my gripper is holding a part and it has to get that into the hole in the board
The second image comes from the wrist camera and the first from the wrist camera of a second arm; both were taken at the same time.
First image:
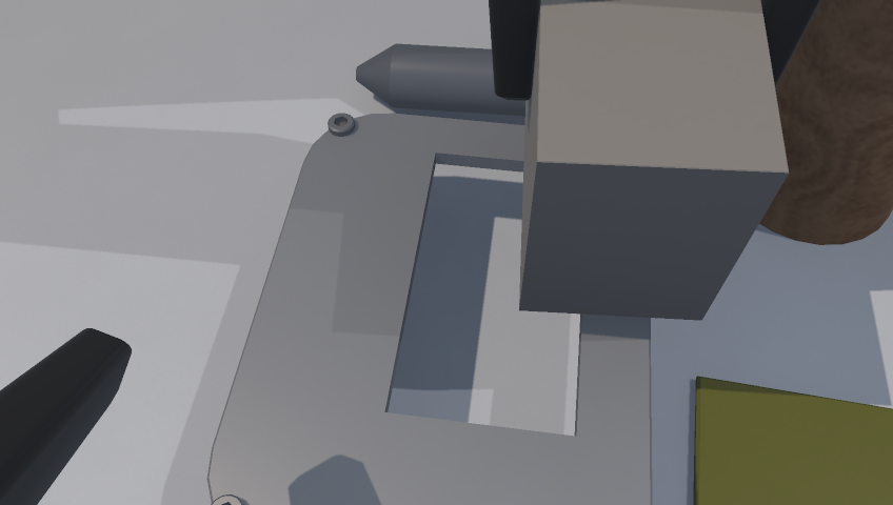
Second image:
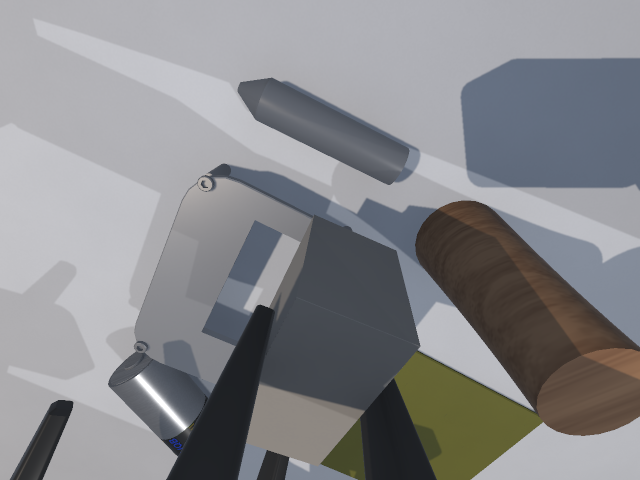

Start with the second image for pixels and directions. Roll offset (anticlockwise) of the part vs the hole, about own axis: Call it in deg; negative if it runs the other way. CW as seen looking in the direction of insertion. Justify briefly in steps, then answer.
Across its leading end, its midline runs from (282, 278) to (357, 308)
Matched to the hole, that would run from (283, 276) to (356, 310)
So it's rolled about 4° anticlockwise
=> 4
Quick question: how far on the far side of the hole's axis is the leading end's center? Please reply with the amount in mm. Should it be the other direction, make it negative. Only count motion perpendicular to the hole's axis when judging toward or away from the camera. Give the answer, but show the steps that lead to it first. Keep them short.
The second image: leading end at (320, 294), hole at (261, 296)
The first image: leading end at (605, 175), hole at (497, 277)
Let g be the gap along the axis, d the offset away from the second image's camera, and s the offset to the right in the second image
s ≈ 20.8 mm
In the second image it looks -6.4 mm out along the axis: 0.56 g + 0.82 d - 0.12 s = -6.4
In the first image it looks 18.9 mm out along the axis: 0.56 g - 0.8 d + 0.21 s = 18.9
Solving: g = 9.7 mm, d = -11.4 mm
=> -11.4
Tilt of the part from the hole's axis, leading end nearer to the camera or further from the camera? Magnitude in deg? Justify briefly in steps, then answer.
If it were straight, the part would be seen about 32° from end-on
It's seen about 38° from end-on
Its tail end leans 38 - 32 = 6° further from the camera, so its leading end points nearer to the camera
=> 6 degrees nearer
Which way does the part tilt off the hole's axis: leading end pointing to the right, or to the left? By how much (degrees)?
2 degrees right
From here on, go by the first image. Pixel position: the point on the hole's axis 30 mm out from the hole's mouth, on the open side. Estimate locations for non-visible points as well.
(506, 158)
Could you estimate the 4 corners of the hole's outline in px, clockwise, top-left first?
(435, 152), (589, 167), (576, 436), (384, 412)
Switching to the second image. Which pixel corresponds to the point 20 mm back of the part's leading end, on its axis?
(316, 336)
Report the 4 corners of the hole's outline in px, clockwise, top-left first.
(254, 220), (329, 256), (267, 359), (201, 332)
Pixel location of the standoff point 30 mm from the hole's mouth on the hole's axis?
(244, 351)
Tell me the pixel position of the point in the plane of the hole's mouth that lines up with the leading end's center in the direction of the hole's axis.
(321, 280)
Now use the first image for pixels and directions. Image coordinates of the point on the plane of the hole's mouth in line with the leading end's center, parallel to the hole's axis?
(597, 210)
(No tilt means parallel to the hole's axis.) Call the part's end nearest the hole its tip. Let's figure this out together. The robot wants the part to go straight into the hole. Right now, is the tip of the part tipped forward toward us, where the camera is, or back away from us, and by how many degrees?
Back away from us, 6 degrees.
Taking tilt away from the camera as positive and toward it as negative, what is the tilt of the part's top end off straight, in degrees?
-6°
